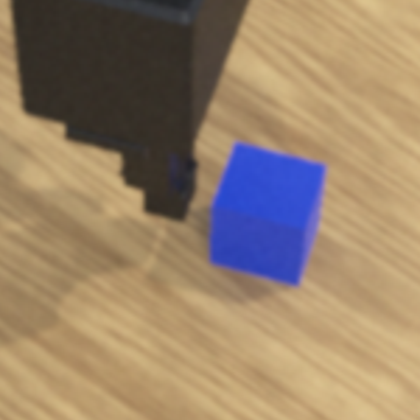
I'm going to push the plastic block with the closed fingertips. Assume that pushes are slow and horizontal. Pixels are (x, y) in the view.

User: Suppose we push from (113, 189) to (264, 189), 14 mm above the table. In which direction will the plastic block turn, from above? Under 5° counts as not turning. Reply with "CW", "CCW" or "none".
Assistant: CW

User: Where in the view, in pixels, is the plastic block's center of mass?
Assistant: (267, 214)
